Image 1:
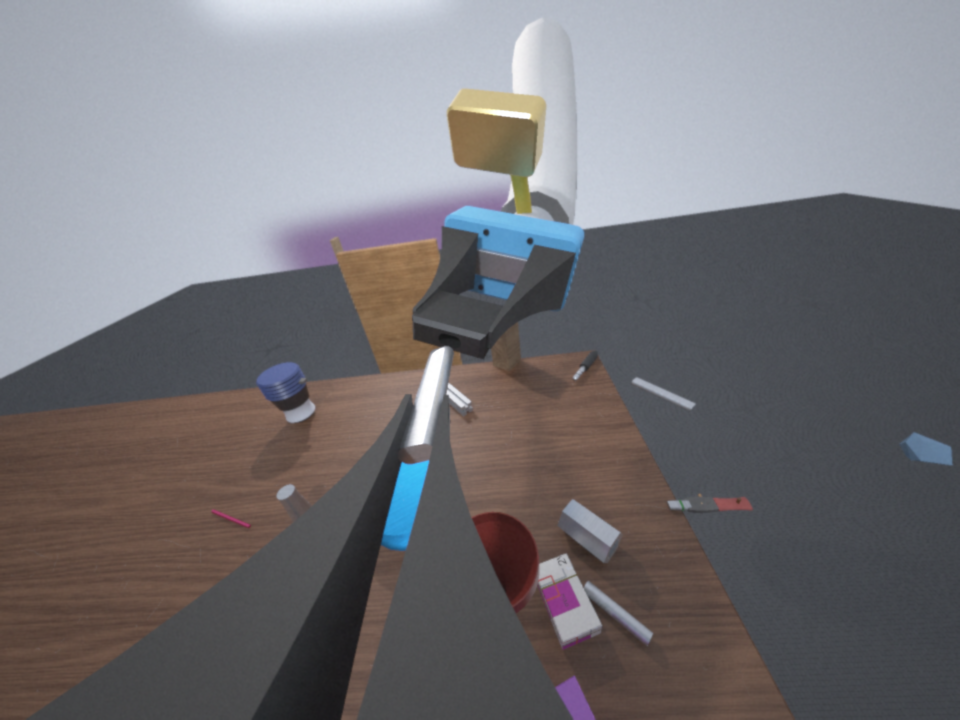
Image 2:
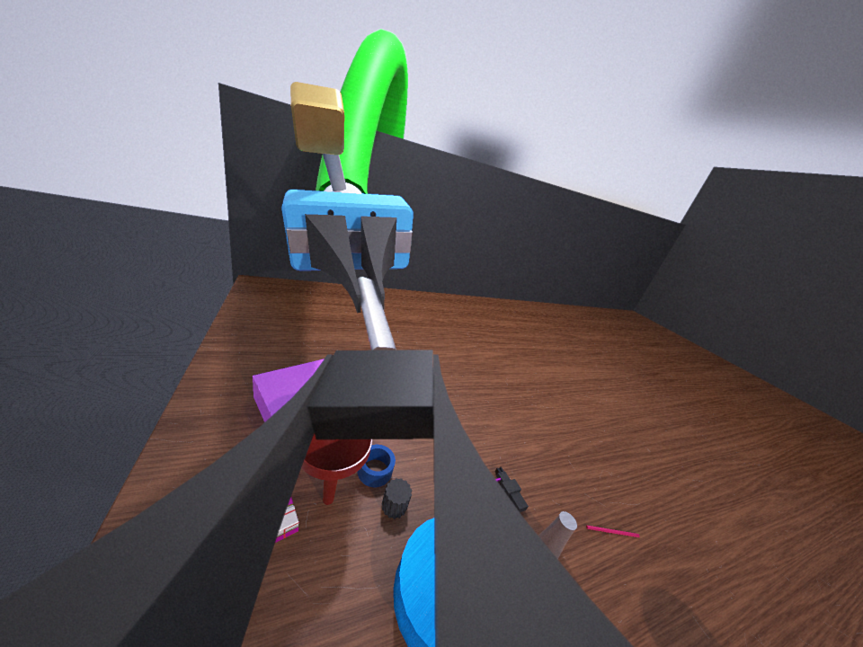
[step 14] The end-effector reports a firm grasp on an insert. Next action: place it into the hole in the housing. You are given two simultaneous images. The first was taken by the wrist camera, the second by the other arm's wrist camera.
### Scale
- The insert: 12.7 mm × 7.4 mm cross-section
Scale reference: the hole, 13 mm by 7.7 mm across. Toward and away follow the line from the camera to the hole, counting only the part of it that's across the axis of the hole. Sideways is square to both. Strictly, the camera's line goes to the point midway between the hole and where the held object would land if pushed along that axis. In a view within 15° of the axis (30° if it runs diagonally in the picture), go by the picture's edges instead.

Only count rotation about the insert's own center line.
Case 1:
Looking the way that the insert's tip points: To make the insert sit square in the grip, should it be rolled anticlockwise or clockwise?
clockwise

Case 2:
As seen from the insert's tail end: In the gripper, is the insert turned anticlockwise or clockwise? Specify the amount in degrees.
19° anticlockwise

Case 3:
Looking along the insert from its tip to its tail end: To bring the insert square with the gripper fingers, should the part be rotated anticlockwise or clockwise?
anticlockwise
